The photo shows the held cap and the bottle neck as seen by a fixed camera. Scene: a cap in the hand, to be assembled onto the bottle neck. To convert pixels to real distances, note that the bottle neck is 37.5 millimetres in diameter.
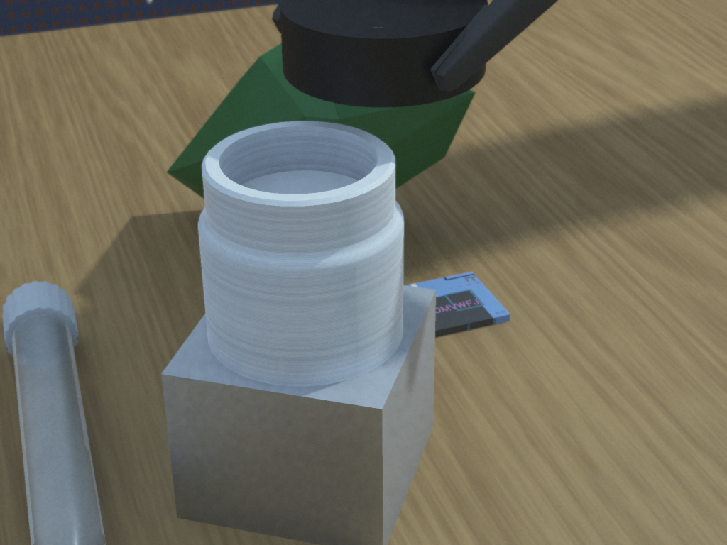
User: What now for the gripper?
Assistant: Shift the cap 17.5 mm to the left and 26.9 mm toward the viewer. Then slide it straight on.
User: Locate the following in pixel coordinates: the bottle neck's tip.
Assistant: [298, 158]
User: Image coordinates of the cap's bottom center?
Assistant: [384, 68]
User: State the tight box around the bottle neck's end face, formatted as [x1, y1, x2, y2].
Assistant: [205, 121, 390, 200]
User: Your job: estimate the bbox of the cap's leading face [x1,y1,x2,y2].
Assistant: [283, 34, 485, 107]
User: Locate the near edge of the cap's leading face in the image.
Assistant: [388, 108]
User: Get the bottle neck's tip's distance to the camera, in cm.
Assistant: 24.7 cm
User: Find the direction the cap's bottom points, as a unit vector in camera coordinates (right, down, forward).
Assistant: [0.01, 0.86, 0.50]
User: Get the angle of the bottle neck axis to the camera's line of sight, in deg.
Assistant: 65°
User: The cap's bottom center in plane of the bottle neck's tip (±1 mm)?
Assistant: No
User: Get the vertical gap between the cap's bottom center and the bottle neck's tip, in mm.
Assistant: 7.6 mm
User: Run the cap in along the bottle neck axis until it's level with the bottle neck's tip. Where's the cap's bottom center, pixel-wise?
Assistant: [384, 102]
